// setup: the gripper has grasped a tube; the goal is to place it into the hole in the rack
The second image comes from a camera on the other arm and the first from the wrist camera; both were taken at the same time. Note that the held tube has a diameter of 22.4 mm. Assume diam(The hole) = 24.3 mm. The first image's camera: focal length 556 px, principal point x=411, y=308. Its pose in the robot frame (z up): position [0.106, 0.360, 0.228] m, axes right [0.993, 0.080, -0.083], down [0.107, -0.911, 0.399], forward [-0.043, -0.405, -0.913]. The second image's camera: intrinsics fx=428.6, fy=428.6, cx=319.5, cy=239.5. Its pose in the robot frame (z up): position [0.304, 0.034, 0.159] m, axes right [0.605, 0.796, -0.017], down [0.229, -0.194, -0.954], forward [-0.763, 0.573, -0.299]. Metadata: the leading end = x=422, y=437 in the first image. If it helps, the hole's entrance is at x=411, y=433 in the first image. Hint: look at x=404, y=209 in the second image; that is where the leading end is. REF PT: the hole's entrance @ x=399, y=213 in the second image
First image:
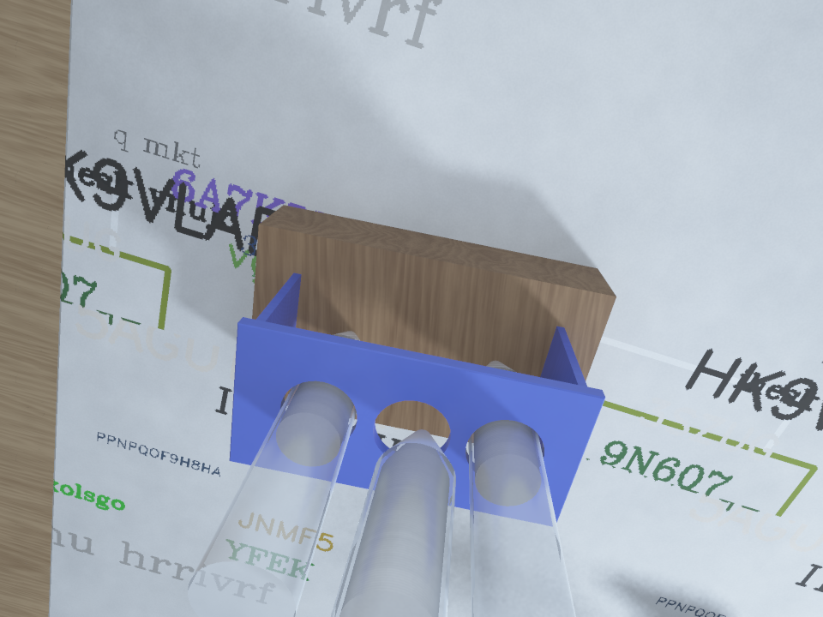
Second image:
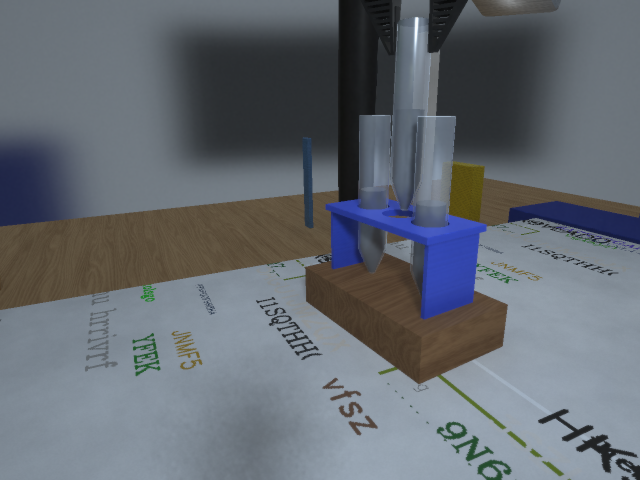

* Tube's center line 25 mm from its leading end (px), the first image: x=412, y=489
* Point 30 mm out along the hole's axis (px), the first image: x=402, y=503
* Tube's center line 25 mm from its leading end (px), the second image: x=406, y=173
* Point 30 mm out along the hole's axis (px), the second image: x=401, y=170
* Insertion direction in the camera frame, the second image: [0.02, 0.95, 0.30]
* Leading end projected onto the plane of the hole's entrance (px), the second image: x=404, y=214
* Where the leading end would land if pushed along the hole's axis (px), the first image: x=422, y=431

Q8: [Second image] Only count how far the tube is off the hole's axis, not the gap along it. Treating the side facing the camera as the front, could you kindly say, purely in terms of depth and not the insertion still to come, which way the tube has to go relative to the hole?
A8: Toward the back

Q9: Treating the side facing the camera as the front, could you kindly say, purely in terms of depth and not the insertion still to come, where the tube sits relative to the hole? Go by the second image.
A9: In front of it

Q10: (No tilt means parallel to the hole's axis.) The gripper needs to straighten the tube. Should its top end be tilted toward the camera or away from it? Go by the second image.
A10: toward

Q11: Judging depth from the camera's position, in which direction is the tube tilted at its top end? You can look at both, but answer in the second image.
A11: Away from the camera's position

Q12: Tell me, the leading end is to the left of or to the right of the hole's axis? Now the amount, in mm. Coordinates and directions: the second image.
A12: 3 mm right

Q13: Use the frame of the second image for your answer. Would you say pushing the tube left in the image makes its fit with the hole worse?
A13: No

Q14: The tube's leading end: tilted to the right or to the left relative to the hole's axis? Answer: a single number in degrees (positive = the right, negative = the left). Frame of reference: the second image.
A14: -1

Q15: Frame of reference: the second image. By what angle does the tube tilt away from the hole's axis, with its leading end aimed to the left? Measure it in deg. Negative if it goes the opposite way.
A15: 1

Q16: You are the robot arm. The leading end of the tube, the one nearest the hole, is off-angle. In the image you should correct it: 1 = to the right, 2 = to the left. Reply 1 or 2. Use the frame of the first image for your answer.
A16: 2
